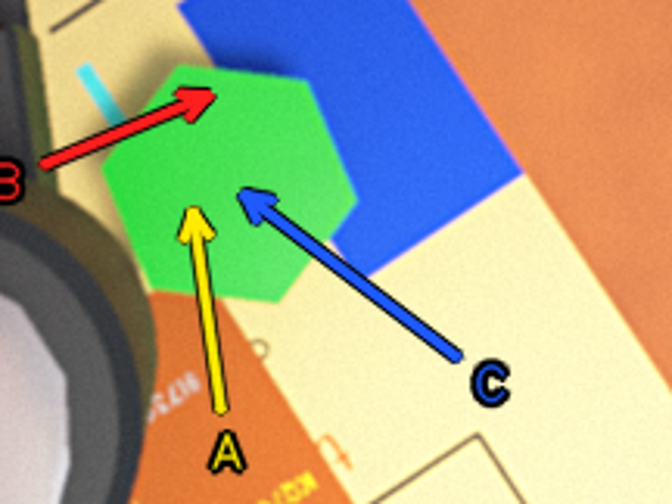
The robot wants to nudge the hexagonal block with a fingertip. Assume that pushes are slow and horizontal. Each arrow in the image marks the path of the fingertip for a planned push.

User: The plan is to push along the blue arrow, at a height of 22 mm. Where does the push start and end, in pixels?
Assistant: From (456, 357) to (244, 194)

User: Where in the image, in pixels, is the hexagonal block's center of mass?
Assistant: (228, 182)

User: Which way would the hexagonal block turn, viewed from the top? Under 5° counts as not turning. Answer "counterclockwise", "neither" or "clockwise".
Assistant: neither
